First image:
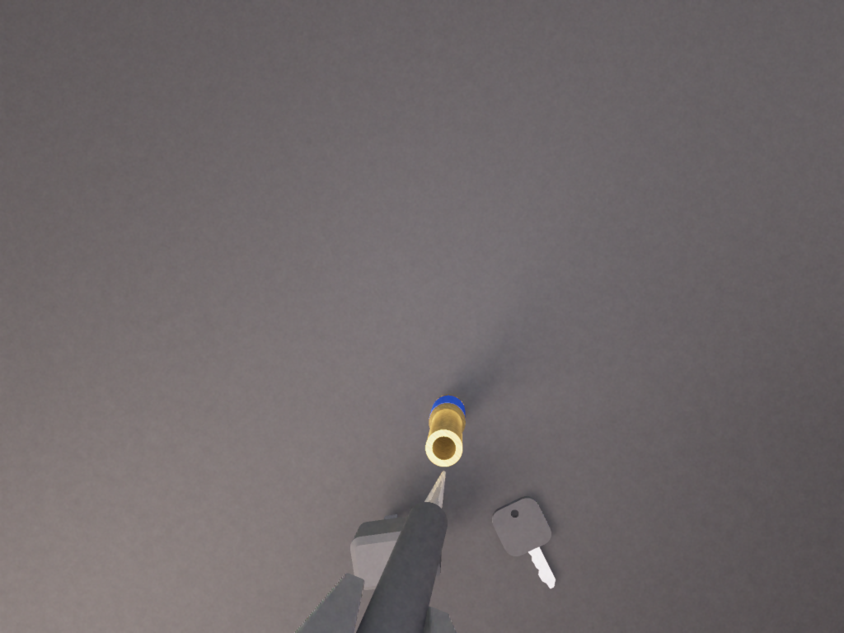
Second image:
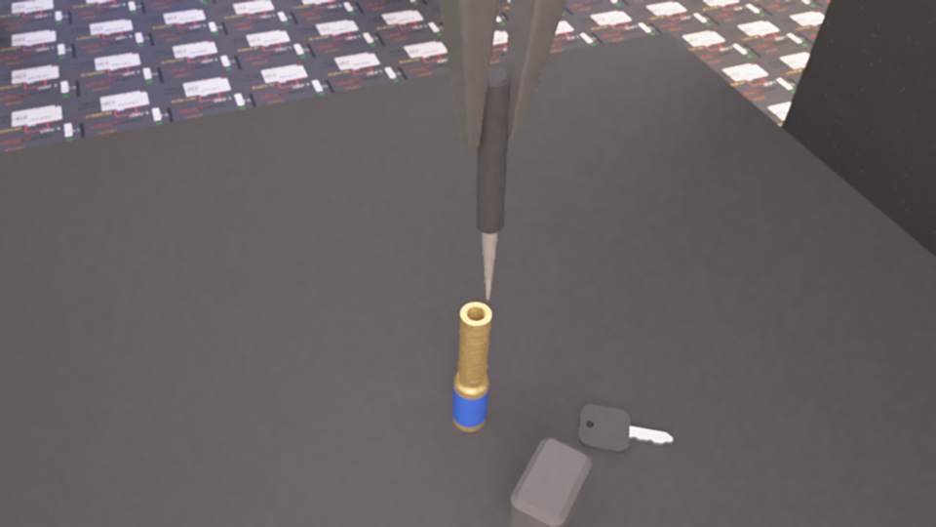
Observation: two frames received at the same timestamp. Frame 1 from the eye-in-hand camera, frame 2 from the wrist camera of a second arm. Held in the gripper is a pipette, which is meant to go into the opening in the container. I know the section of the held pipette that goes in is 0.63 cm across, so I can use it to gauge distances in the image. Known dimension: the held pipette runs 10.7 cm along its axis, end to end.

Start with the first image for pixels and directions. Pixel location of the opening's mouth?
[444, 448]

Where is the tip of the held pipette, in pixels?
[443, 472]

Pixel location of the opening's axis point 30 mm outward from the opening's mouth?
[441, 472]

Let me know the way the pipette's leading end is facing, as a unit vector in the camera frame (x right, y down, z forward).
[0.13, 0.00, 0.99]

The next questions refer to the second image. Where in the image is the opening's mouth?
[476, 313]

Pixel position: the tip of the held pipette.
[487, 299]

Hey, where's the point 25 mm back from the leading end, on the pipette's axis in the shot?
[489, 257]

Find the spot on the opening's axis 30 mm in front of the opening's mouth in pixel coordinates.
[479, 263]

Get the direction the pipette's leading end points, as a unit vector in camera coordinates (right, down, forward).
[0.00, 0.67, 0.74]

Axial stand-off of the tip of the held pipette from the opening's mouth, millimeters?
12 mm

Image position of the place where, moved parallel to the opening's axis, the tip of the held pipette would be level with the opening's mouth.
[486, 319]

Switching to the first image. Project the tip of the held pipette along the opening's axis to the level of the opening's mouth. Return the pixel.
[444, 462]

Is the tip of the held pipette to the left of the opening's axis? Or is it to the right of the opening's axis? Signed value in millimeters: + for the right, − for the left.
0

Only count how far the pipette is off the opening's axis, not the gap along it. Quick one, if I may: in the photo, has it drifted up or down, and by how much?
Down, 5 mm

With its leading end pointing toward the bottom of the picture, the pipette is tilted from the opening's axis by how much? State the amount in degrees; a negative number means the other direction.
-0.1

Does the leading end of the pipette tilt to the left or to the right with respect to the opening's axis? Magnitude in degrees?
3.9° right

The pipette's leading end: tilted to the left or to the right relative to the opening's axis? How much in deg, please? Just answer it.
3.9° right

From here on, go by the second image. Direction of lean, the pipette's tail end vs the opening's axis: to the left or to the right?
left
